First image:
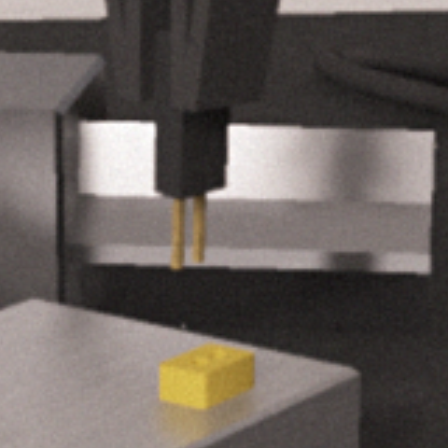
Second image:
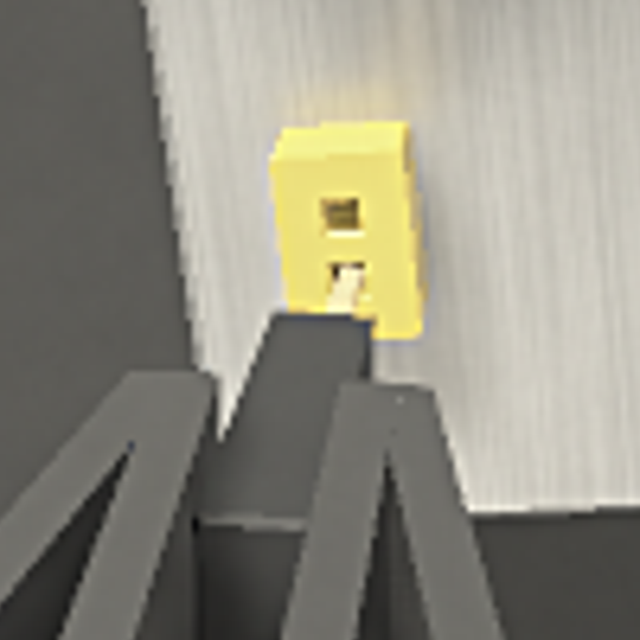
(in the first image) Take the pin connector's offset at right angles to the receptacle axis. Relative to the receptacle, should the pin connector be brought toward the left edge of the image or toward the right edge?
It should be brought toward the right edge.
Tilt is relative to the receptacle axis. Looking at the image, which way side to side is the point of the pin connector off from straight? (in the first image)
Left
